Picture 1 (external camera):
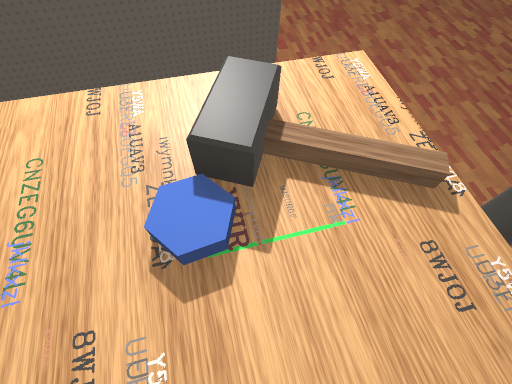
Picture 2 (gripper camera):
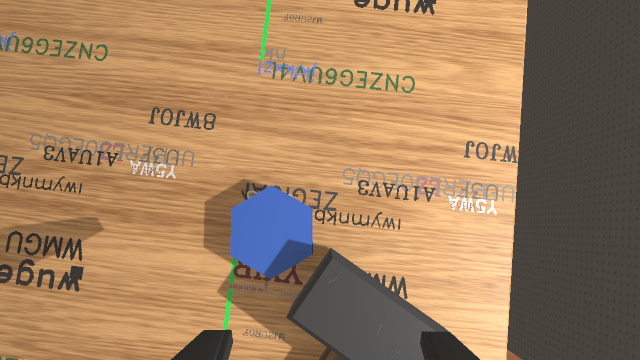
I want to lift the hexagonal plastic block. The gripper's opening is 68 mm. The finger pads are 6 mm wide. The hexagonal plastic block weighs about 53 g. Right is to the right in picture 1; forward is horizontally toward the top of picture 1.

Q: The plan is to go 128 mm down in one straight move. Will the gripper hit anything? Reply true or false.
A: true
